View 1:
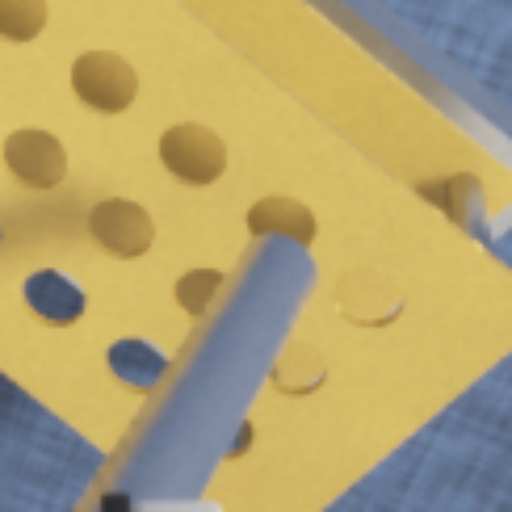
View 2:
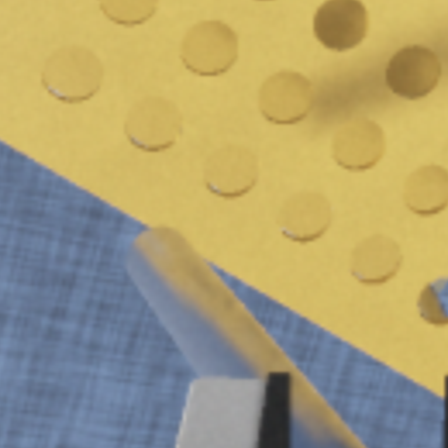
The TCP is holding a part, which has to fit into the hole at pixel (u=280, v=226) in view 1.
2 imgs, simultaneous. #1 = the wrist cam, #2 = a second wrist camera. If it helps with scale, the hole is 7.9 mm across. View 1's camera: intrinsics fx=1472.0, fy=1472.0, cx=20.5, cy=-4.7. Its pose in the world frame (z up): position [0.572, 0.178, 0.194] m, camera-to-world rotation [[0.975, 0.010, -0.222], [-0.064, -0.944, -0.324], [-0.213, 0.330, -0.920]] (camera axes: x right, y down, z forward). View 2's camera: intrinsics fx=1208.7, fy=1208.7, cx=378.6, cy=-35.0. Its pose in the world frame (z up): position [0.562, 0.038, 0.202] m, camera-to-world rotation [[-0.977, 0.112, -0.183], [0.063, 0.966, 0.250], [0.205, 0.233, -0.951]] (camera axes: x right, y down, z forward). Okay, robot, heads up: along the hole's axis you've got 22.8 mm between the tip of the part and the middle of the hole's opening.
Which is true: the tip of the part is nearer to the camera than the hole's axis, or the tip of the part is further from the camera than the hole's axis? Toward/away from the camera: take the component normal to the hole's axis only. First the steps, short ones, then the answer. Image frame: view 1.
View 1: leading end at (280, 266), hole at (280, 226)
View 2: leading end at (156, 255), hole at (154, 123)
Let g be the gap along the axis, d the offset away from view 1's camera, and s the offset to the right in view 1
s ≈ 0.4 mm
In view 1 it looks 3.8 mm out along the axis: 0.47 g + 0.88 d = 3.8
In view 2 it looks 15.5 mm out along the axis: 0.36 g - 0.93 d - 0.06 s = 15.5
Solving: g = 22.8 mm, d = -7.9 mm
So: nearer

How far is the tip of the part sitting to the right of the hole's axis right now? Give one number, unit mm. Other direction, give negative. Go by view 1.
0.4

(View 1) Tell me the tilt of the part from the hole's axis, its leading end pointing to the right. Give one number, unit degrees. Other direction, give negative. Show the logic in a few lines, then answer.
Leading end at (280, 266)
30 mm back along its center line: (164, 460)
If it were straight, that would be at (260, 461)
The difference has a component of 96.9 px to the left
At about 13.0 px/mm, that's 96.9 / 13.0 = 7.5 mm
Its rear end leans asin(7.5 / 30) = 14° that way, so its leading end points to the right
So: 14

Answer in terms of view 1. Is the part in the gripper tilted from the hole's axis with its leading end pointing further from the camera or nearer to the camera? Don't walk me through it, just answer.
nearer
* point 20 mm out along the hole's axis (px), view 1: (270, 322)
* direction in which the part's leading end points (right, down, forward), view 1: [0.45, -0.36, 0.82]
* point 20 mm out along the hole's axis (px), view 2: (158, 183)
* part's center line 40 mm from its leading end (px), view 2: (282, 418)
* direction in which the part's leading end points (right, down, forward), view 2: [-0.44, -0.15, 0.88]
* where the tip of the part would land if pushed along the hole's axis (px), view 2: (151, 178)
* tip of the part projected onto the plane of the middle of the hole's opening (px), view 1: (291, 162)
